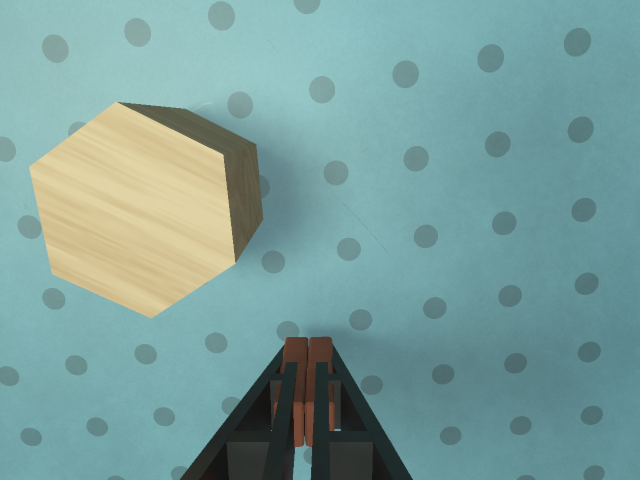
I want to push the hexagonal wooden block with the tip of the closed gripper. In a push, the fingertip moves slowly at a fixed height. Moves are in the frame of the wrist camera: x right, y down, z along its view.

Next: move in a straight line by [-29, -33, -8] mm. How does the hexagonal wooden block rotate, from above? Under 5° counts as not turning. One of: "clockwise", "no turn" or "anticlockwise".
clockwise

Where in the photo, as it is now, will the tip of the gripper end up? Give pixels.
[195, 234]
